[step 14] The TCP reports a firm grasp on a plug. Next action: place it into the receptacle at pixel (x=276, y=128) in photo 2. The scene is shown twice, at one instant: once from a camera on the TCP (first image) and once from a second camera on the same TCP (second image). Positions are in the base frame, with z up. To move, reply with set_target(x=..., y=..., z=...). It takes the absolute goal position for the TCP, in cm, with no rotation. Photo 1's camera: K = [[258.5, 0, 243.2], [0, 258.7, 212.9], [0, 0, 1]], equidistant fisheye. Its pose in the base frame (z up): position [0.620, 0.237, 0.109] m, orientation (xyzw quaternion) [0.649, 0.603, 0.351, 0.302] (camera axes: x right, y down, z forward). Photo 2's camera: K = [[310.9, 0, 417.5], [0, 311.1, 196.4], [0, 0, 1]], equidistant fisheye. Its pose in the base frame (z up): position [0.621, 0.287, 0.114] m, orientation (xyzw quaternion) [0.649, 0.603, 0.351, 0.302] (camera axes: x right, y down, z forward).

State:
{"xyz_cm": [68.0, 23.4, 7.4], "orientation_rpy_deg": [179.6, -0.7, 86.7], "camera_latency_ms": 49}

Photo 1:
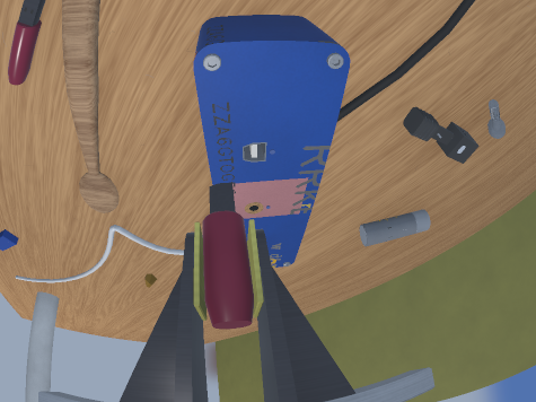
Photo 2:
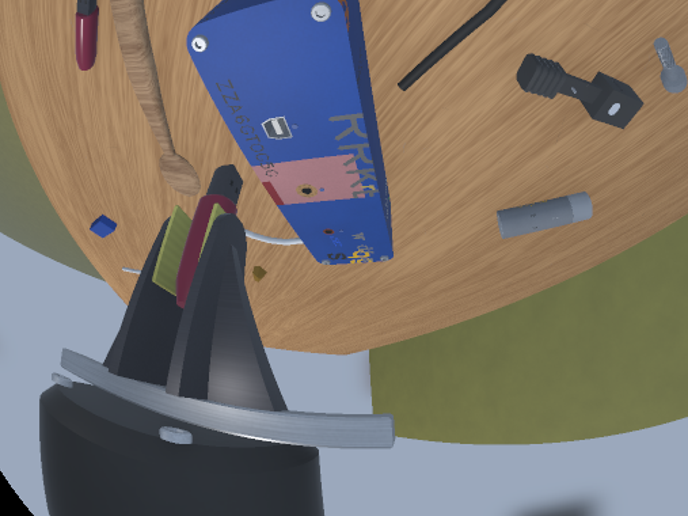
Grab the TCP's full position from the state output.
[68.0, 23.4, 7.4]
